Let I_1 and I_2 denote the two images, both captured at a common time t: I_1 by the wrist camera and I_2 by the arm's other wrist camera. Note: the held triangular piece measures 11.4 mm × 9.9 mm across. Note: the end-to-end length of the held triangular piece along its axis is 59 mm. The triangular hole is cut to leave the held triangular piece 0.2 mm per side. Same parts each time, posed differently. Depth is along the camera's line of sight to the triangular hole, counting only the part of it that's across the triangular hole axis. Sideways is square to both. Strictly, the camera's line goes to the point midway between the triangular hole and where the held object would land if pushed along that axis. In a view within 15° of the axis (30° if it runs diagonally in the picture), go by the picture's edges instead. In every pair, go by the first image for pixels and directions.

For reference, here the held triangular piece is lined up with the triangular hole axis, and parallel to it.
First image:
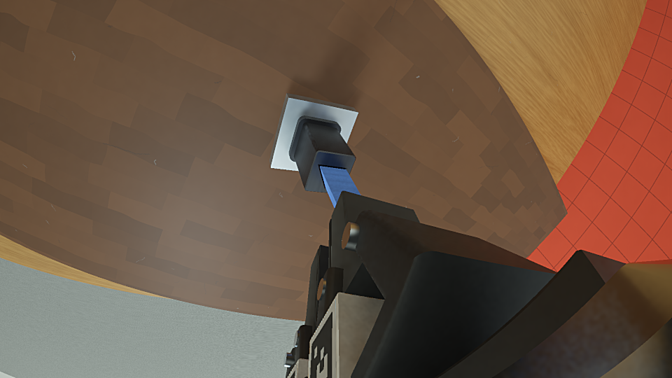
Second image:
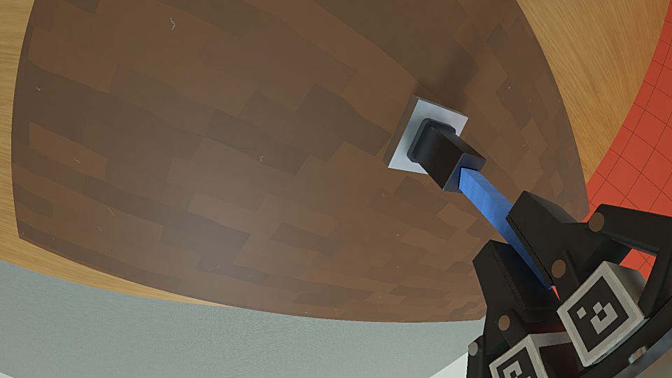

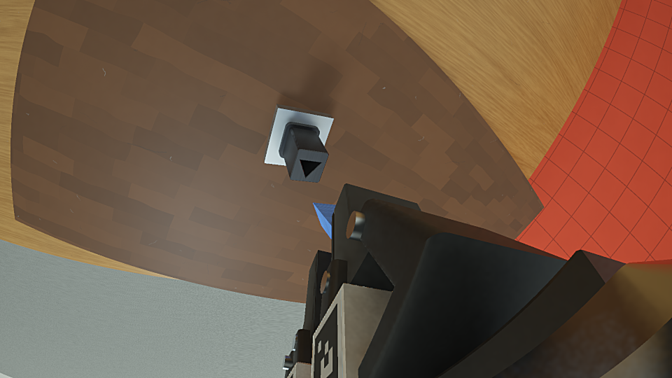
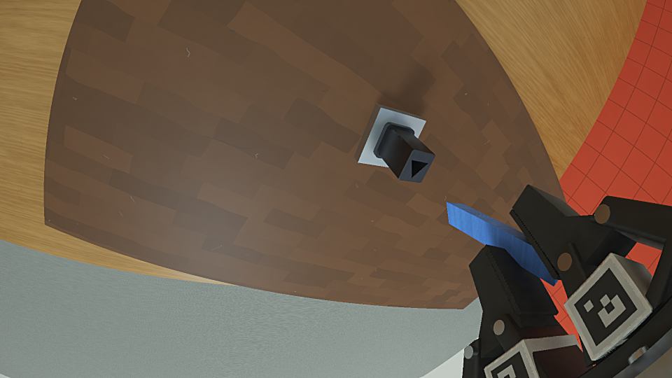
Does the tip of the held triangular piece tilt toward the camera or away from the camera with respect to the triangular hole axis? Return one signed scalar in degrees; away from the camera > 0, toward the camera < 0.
19
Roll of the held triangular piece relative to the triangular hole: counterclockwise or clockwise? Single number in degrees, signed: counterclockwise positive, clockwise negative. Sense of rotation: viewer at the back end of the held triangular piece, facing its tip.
0
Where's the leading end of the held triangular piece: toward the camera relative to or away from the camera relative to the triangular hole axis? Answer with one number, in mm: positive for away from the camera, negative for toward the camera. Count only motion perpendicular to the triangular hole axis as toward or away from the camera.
-1

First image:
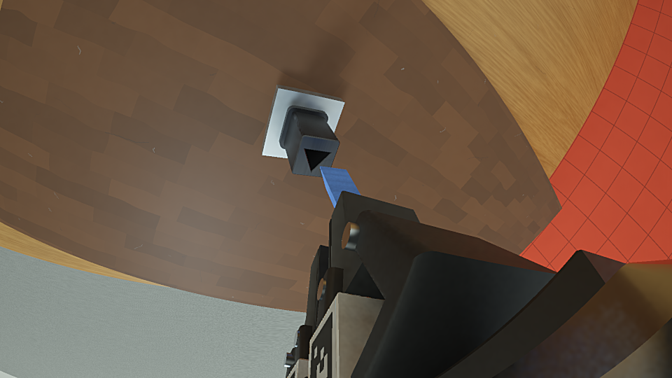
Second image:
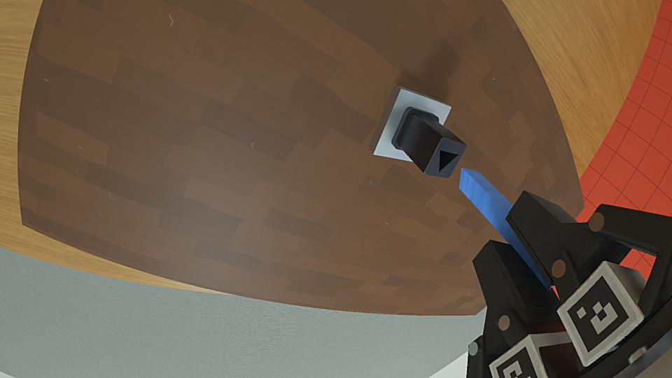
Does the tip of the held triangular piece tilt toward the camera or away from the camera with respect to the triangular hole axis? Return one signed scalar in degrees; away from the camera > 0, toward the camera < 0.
0
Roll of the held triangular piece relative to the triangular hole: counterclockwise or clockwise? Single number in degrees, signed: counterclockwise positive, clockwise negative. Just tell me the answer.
0
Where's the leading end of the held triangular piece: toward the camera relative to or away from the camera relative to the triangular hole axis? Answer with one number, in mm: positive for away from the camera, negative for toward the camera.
2

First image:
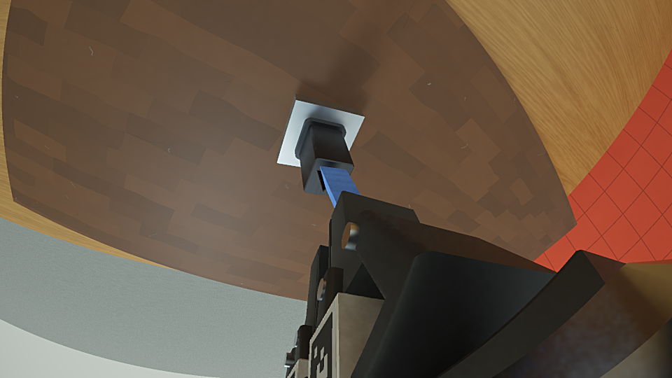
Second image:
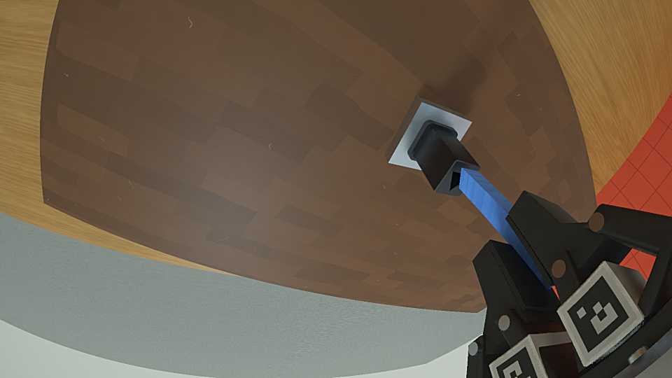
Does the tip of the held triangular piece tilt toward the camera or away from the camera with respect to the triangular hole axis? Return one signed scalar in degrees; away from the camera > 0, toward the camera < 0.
4
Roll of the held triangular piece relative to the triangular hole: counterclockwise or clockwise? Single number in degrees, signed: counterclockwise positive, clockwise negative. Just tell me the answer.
0
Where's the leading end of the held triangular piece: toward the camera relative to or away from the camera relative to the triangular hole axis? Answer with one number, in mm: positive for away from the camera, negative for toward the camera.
-5
